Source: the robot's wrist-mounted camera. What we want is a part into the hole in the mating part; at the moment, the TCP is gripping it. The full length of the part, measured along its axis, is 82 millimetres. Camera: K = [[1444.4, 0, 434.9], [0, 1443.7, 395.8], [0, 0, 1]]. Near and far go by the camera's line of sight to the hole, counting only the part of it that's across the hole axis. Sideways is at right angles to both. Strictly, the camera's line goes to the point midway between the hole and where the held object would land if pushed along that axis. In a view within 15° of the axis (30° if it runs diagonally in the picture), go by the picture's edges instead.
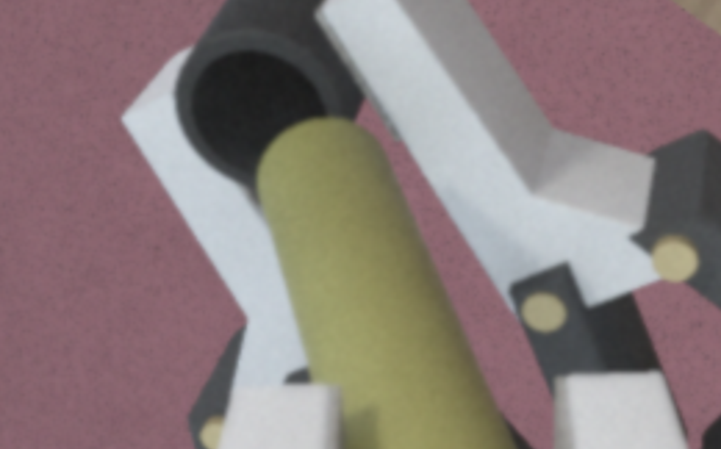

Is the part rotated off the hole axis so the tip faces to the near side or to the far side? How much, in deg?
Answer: far side, 11°
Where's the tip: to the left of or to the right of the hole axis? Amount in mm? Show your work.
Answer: Tip at (324, 179), hole at (259, 115)
Gap along the axis ≈ 2.9 mm
Pushed straight in, it lands at (331, 164)
Its miss has a component of 86.1 px right
Scale that way ≈ 10.14 px/mm
Offset = 86.1 / 10.14 = 8.5 mm
Answer: right, 8.5 mm
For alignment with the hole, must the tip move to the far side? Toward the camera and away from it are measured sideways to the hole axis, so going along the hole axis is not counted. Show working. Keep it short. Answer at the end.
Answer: Tip at (324, 179), hole at (259, 115)
Gap along the axis ≈ 2.9 mm
Pushed straight in, it lands at (331, 164)
Its miss has a component of 9.8 px to the far side
Scale that way ≈ 8.48 px/mm
Offset = 9.8 / 8.48 = 1.2 mm
Answer: no
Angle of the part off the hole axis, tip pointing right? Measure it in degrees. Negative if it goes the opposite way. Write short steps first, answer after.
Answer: Tip at (324, 179)
30 mm back along its center line: (388, 357)
If it were straight, that would be at (241, 361)
The difference has a component of 128.0 px right
At about 12.01 px/mm, that's 128.0 / 12.01 = 10.7 mm
Its rear end leans asin(10.7 / 30) = 21° that way, so its tip points left
Answer: -21
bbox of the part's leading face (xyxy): [257, 118, 389, 236]
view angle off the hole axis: 32°
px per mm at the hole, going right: 10.3
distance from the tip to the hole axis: 8.6 mm
